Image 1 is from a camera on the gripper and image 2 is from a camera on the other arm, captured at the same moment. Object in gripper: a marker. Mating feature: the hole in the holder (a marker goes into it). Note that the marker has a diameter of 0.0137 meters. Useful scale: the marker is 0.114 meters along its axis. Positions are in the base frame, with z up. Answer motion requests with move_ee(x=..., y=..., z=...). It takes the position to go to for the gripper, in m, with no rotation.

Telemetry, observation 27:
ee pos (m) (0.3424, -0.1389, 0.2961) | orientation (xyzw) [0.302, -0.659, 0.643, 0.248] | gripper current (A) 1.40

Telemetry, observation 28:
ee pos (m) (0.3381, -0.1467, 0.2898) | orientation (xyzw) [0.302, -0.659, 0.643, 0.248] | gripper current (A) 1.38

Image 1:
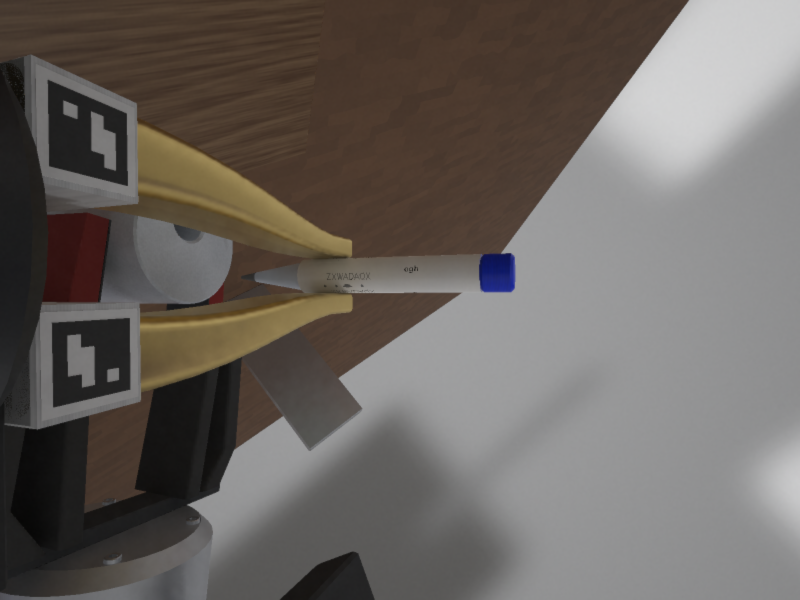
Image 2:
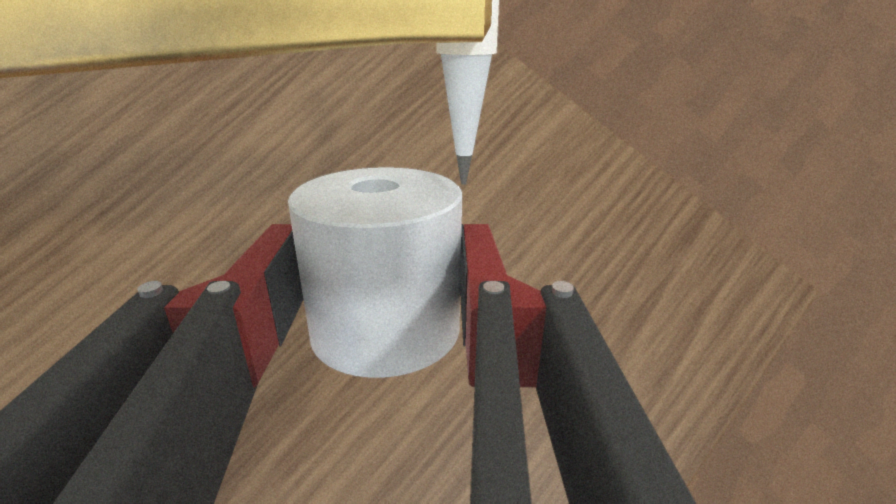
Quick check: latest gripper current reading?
1.38 A

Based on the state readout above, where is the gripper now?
(0.3381, -0.1467, 0.2898)
